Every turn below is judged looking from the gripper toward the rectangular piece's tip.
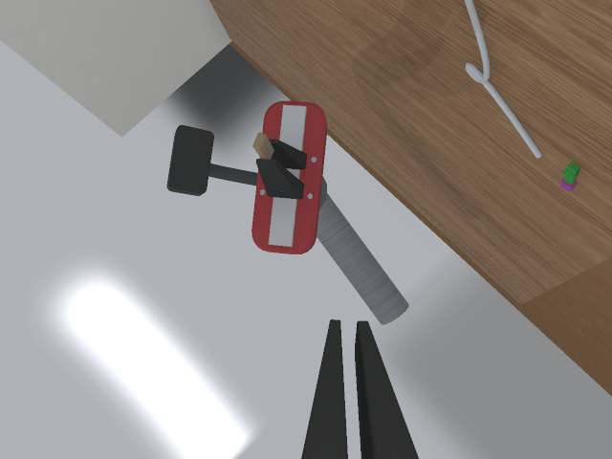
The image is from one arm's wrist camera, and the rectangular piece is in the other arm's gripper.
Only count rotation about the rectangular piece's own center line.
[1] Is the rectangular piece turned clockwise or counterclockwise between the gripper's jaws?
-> counterclockwise
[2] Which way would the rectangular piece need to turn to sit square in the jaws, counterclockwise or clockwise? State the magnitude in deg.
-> clockwise, 16°
